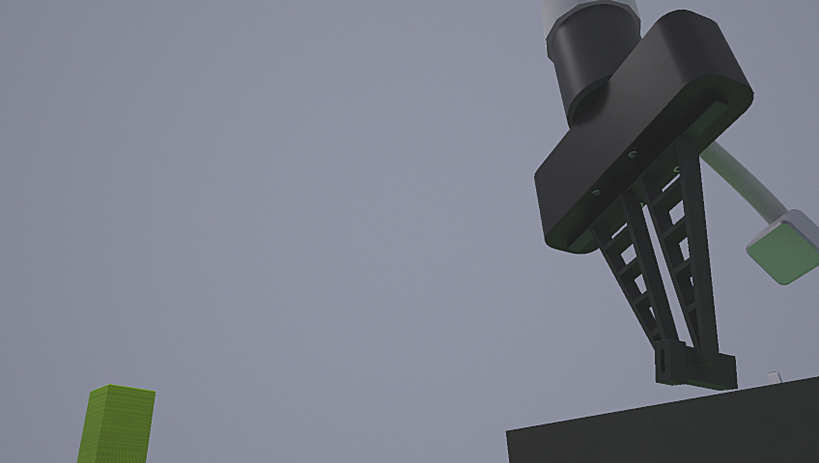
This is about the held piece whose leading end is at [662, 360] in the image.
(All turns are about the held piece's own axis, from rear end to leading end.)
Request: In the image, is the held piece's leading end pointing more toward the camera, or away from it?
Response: Toward
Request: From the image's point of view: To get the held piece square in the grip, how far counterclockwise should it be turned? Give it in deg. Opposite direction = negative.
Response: 18
